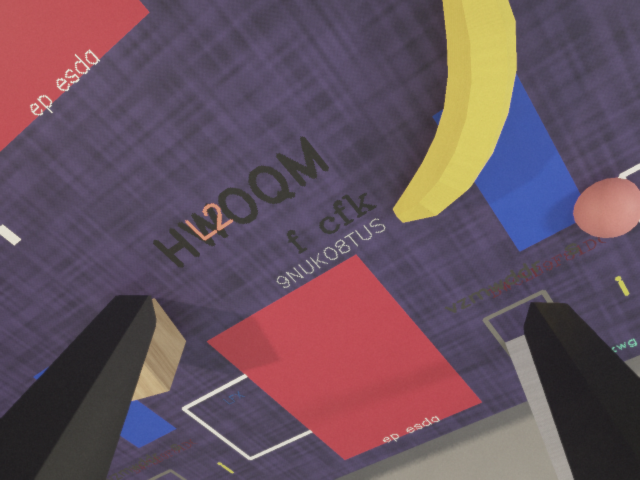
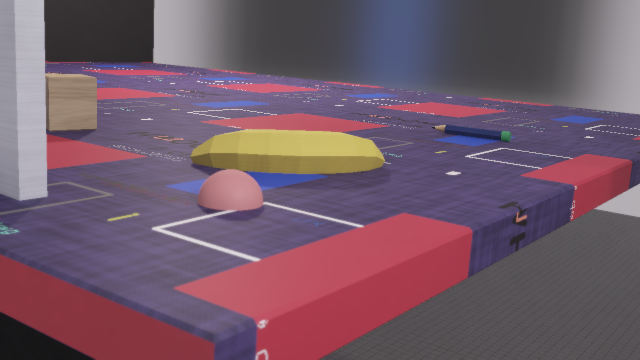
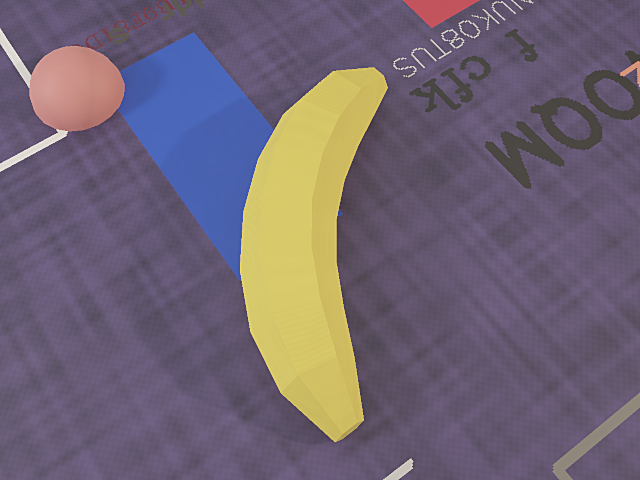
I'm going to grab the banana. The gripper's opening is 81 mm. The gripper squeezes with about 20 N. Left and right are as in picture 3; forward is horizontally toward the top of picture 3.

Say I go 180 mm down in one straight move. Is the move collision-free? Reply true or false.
true
